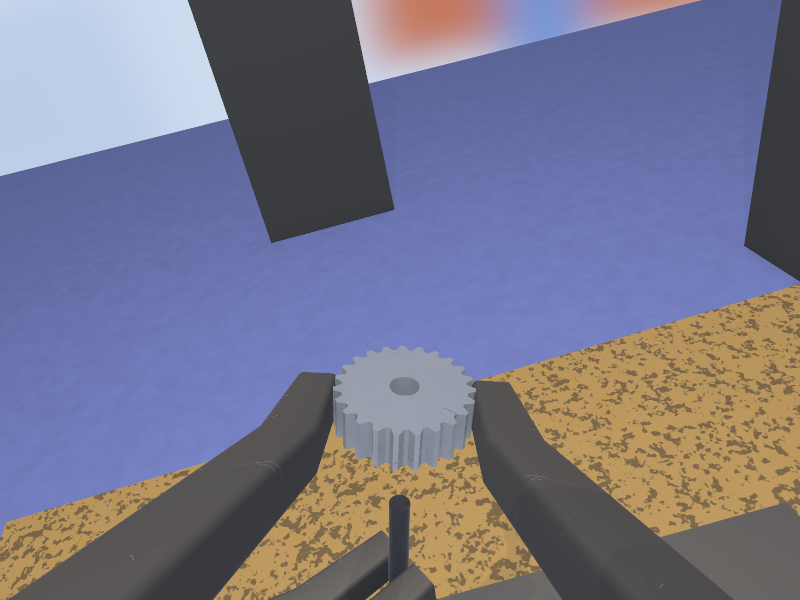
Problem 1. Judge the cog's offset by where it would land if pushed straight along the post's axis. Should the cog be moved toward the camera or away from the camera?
away from the camera
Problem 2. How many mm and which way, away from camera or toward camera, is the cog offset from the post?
4 mm toward the camera.
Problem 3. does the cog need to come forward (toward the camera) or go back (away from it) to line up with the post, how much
back, 4 mm
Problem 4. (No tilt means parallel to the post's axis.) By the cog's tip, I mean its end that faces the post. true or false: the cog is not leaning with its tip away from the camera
false
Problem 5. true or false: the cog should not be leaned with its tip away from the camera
true
